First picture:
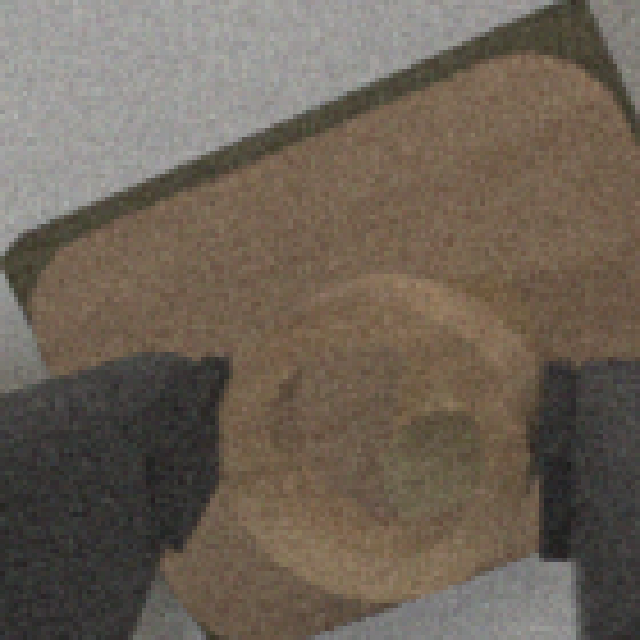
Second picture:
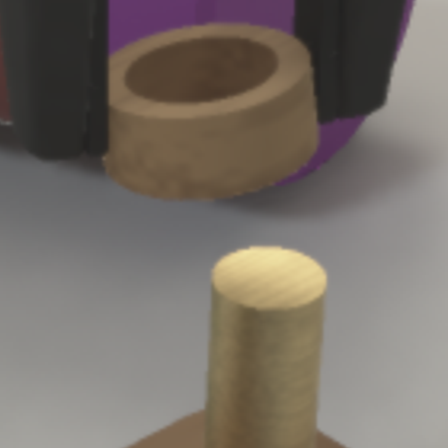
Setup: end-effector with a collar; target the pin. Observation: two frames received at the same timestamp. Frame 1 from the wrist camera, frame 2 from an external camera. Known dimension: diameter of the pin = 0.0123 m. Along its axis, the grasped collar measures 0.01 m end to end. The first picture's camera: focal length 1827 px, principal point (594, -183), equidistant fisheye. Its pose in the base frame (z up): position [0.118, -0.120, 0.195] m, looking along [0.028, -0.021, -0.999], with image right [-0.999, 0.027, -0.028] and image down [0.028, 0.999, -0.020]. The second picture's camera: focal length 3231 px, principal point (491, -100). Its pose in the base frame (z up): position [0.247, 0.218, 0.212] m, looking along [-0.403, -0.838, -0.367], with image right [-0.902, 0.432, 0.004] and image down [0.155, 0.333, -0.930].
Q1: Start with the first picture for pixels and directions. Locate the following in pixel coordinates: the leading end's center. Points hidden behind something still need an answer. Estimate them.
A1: (399, 418)
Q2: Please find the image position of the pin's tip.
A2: (455, 476)
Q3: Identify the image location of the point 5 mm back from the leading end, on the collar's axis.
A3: (384, 436)
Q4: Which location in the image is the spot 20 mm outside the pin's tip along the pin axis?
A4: (440, 586)
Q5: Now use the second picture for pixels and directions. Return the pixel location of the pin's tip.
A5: (269, 277)
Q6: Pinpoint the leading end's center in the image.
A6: (211, 151)
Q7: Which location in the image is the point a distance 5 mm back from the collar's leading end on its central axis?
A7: (206, 109)
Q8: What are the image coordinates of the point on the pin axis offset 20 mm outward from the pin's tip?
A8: (279, 115)
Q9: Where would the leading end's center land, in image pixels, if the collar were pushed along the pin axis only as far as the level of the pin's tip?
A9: (207, 235)
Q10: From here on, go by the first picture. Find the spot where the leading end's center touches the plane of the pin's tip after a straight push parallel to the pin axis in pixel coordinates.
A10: (410, 368)
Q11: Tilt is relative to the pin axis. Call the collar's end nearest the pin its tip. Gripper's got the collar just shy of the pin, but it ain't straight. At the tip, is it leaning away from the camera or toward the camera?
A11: Away
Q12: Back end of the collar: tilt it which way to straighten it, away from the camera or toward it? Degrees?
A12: Away from the camera, 5°
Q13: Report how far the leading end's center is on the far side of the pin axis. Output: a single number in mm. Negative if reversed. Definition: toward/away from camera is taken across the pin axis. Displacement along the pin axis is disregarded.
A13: -9
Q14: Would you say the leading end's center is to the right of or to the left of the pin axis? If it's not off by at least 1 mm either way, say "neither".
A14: left
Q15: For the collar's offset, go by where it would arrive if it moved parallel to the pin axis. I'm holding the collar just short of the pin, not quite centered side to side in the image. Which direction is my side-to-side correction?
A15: Rightward.
